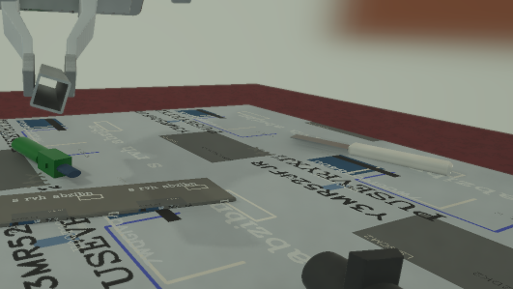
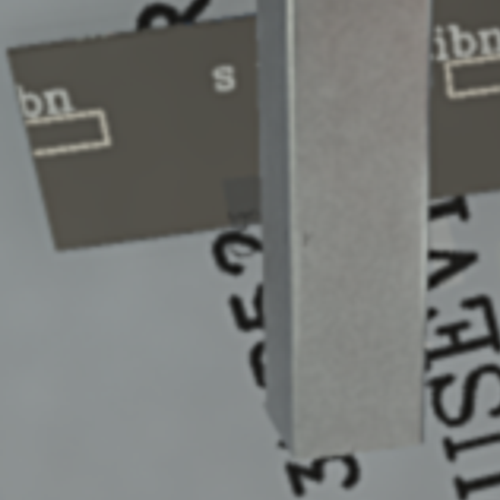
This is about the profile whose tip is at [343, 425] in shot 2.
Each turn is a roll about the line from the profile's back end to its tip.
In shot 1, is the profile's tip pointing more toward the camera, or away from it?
toward
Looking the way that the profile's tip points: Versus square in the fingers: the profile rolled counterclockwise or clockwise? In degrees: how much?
counterclockwise, 16 degrees
